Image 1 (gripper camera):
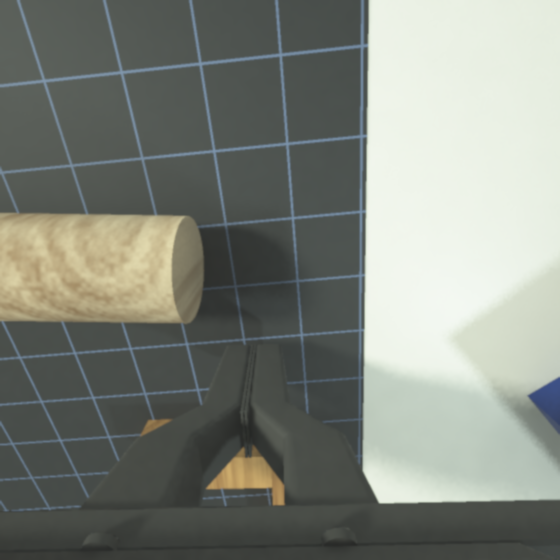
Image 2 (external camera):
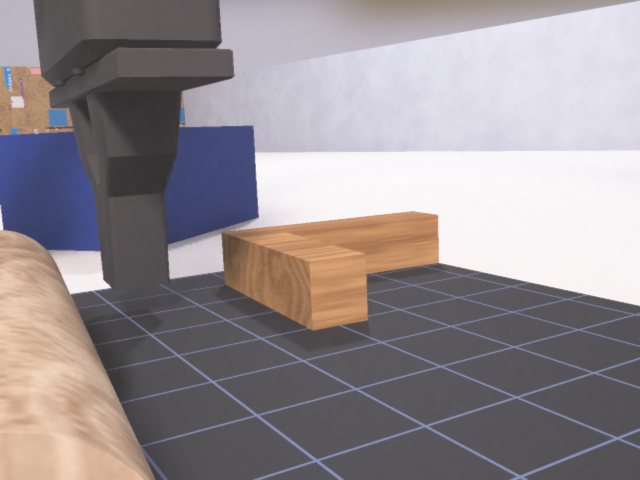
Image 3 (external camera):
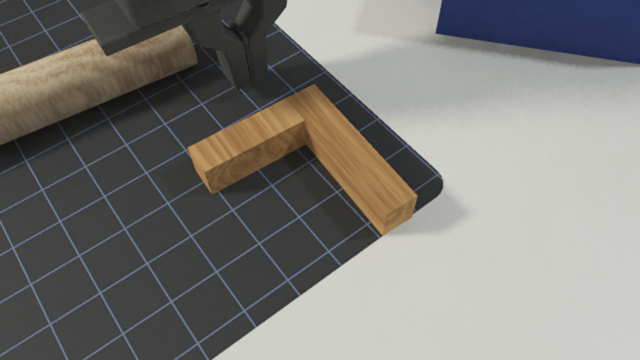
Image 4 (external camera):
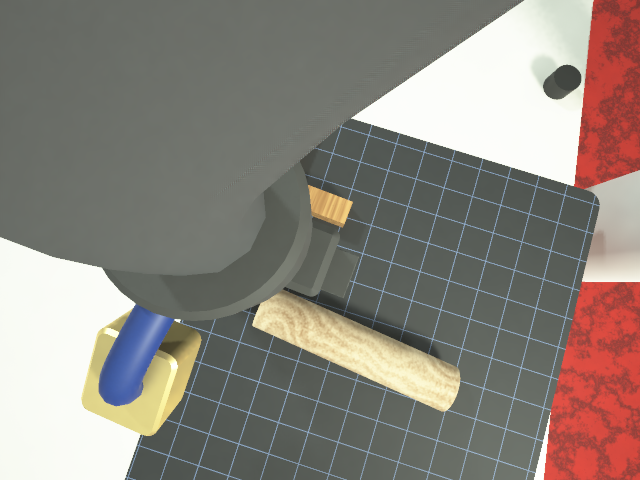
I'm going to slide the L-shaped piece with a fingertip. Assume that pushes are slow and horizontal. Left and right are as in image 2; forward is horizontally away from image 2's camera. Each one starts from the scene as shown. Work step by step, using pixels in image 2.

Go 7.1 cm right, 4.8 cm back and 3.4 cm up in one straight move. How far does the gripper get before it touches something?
Path of the gripper's tip: (136, 281) to (405, 156)
Height above the table: 0.9 cm to 4.3 cm
Nothing is in the way.
Answer: All the way

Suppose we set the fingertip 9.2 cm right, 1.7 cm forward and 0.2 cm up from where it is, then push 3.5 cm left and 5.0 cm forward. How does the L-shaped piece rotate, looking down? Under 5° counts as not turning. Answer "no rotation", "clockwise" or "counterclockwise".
Center of mass: (321, 257)
Path: (448, 248) to (330, 230)
Looking along the push, its line passes 2.7 cm right of the center of mass.
Pushing on the right turns it counterclockwise.
Answer: counterclockwise

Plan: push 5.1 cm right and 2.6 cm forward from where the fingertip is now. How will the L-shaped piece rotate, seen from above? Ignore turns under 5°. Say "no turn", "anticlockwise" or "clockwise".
Center of mass: (321, 257)
Path: (136, 281) to (315, 257)
Looking along the push, its line passes 0.1 cm left of the center of mass.
That leaves almost no lever to turn it.
Answer: no turn

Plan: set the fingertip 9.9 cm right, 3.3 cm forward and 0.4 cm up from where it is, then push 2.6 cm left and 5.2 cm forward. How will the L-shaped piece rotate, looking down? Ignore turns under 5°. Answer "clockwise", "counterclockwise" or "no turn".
Center of mass: (321, 257)
Path: (460, 234) to (369, 218)
Looking along the push, its line passes 4.4 cm right of the center of mass.
Pushing on the right turns it counterclockwise.
Answer: counterclockwise

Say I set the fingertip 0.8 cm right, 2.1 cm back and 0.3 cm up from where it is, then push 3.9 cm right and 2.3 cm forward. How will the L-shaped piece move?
Center of mass: (321, 257)
Path: (147, 286) to (303, 263)
Looking along the push, its line passes 1.8 cm right of the center of mass.
Pushing on the right turns it counterclockwise.
Answer: It slides, and turns counterclockwise by about 10° (seen from above).

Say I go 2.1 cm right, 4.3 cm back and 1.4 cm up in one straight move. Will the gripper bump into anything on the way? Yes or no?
Path of the gripper's tip: (136, 281) to (173, 259)
Height above the table: 0.9 cm to 2.2 cm
Nothing is in the way.
Answer: No

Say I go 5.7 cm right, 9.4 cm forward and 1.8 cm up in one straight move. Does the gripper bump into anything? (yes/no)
Path of the gripper's tip: (136, 281) to (328, 184)
Height above the table: 0.9 cm to 2.7 cm
After 3.0 cm, a finger hits the L-shaped piece at (223, 232).
Answer: yes

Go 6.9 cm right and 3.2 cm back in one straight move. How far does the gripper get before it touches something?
Path of the gripper's tip: (136, 281) to (390, 297)
Height above the table: 0.9 cm to 0.9 cm
After 4.2 cm, a finger hits the L-shaped piece at (283, 252).
Answer: About 4.2 cm
